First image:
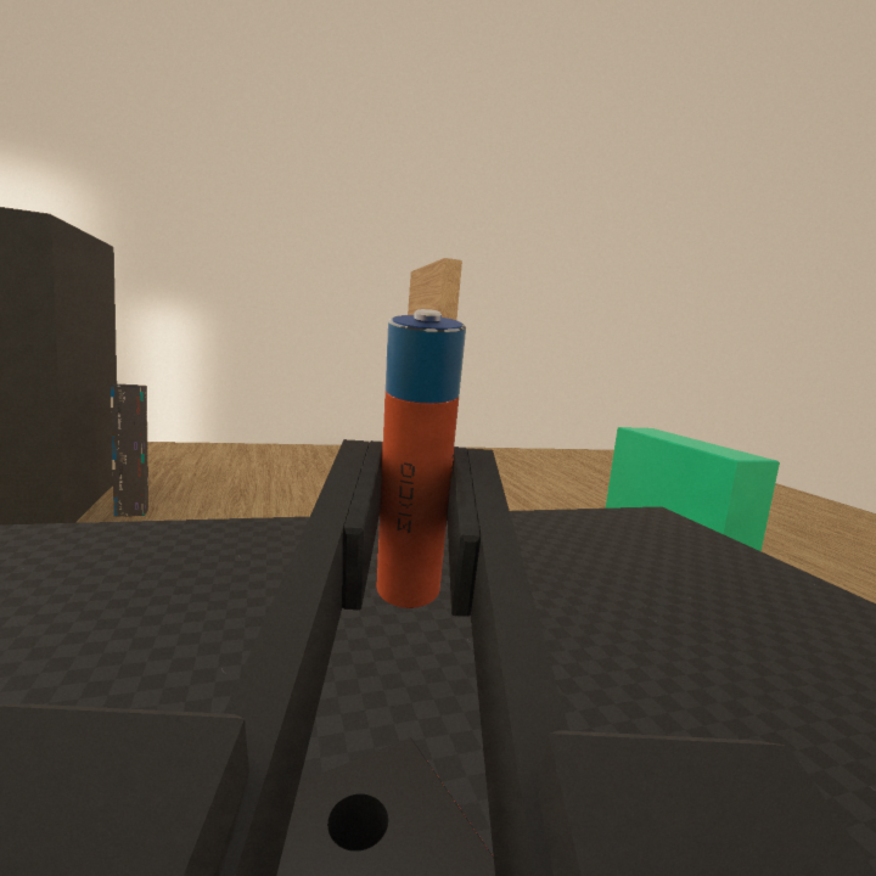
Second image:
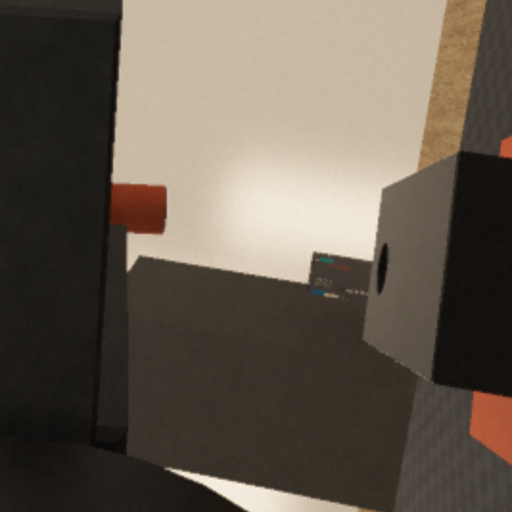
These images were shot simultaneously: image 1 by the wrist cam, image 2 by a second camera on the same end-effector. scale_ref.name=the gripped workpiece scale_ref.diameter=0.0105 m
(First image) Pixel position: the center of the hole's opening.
[358, 820]

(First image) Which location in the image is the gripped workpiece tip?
[408, 587]

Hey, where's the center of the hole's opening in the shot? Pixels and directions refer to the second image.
[382, 268]

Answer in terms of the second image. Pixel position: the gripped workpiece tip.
[165, 210]

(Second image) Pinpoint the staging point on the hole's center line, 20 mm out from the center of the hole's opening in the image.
[285, 252]

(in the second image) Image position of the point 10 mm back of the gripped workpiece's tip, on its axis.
[118, 207]

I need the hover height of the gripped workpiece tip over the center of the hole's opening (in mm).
46 mm

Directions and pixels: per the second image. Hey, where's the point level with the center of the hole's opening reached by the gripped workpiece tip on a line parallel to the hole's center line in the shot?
[387, 245]

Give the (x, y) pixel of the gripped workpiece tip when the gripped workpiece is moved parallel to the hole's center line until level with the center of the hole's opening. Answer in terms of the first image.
[388, 823]

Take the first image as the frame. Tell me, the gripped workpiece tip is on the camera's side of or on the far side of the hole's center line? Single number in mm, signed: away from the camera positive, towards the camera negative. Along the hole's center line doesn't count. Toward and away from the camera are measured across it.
0

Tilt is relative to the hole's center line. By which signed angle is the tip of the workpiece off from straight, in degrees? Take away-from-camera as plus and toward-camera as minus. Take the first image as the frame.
+12°

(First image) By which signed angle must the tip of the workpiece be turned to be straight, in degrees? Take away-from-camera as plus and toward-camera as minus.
-12°

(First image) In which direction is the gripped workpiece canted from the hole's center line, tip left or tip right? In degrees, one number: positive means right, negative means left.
1
